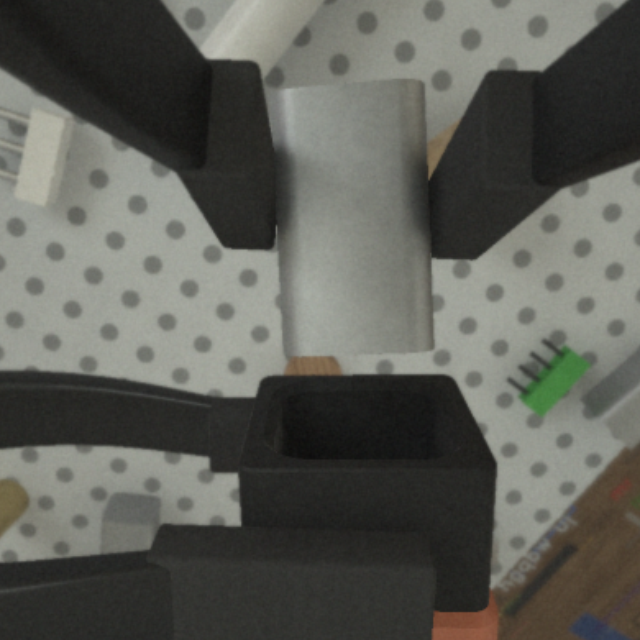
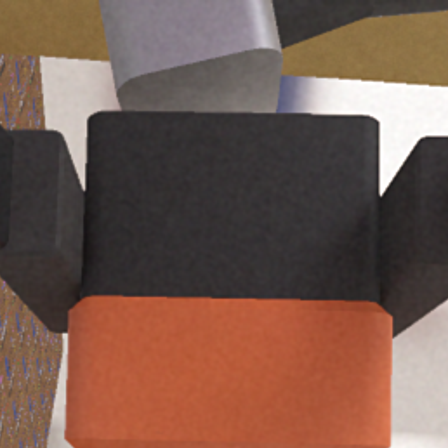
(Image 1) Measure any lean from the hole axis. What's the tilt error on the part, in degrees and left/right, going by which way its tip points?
2° right
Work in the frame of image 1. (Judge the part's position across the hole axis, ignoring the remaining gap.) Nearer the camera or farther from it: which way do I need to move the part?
Nearer the camera.
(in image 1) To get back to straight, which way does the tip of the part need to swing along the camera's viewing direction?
Away from the camera
